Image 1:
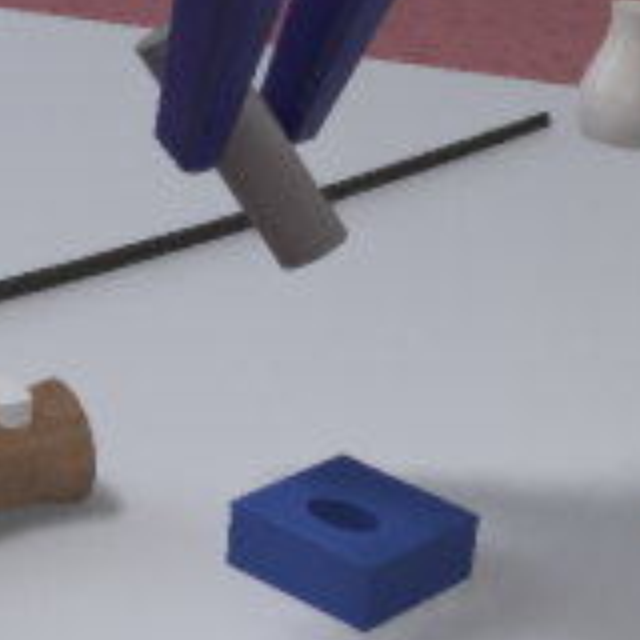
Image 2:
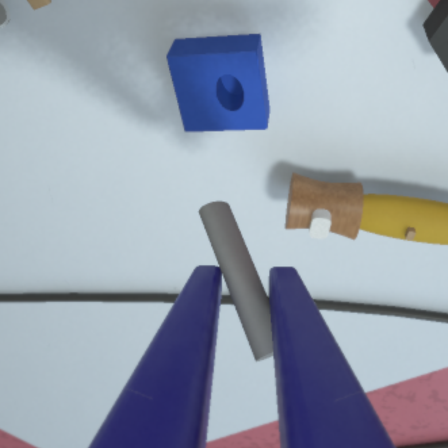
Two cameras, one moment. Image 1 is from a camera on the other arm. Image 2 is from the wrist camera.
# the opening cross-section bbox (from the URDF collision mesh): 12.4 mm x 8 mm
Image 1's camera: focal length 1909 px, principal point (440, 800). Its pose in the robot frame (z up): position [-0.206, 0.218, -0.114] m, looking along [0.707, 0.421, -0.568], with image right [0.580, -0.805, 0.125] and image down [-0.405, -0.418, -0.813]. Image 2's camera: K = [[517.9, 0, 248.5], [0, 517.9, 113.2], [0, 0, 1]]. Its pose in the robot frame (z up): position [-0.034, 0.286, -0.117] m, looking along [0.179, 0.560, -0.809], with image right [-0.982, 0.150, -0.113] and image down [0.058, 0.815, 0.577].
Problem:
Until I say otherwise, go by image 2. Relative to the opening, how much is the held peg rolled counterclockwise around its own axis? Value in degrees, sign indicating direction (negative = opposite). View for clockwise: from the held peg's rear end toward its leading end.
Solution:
+19
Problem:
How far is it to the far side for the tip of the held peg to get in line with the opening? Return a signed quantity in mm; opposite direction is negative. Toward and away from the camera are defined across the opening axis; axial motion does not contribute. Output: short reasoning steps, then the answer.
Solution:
Image 2: leading end at (214, 209), opening at (229, 93)
Image 1: leading end at (314, 250), opening at (343, 513)
Let g be the gap along the axis, d the offset away from image 2's camera, and s the offset to the right in image 2
s ≈ 3.3 mm
In image 2 it looks 27.6 mm out along the axis: 0.56 g + 0.83 d - 0.02 s = 27.6
In image 1 it looks 34.7 mm out along the axis: 0.89 g + 0.37 d - 0.25 s = 34.7
Solving: g = 36.2 mm, d = 8.9 mm
Answer: -8.9
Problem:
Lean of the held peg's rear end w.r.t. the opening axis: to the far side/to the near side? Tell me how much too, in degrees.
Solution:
Far side, 19 degrees
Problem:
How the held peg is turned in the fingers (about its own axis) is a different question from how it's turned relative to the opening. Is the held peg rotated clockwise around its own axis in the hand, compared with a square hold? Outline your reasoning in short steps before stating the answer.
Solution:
Across its leading end, its midline runs from (202, 215) to (226, 202)
Square in the fingers, that would run from (201, 214) to (227, 204)
So it's rolled about 23° counterclockwise
Answer: No
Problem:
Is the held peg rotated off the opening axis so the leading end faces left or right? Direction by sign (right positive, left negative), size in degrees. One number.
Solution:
-33
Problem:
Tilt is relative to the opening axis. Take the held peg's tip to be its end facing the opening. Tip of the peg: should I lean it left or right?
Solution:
Right.
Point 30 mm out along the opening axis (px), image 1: (364, 315)
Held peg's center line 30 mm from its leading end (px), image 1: (187, 57)
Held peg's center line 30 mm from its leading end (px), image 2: (264, 334)
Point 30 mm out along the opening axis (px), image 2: (211, 162)
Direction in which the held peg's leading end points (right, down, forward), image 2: [-0.39, -0.80, 0.46]
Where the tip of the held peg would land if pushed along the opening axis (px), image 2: (234, 120)
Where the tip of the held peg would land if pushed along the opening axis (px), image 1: (293, 490)
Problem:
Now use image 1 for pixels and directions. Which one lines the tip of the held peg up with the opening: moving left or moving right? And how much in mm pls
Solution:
Right, 7.6 mm
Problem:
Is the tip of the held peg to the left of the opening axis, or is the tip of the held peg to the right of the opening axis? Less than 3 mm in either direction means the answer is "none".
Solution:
Left
